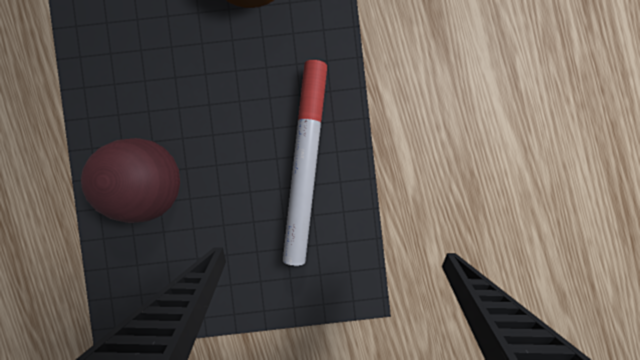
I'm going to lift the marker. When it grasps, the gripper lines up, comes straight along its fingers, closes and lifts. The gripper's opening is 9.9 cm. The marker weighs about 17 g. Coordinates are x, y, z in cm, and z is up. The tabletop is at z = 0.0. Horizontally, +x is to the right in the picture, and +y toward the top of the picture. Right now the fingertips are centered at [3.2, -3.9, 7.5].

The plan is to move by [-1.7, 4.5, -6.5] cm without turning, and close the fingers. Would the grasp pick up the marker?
Yes

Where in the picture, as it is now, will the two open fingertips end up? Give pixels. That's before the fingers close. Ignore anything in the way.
[234, 161] and [375, 165]

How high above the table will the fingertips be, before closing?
1.0 cm
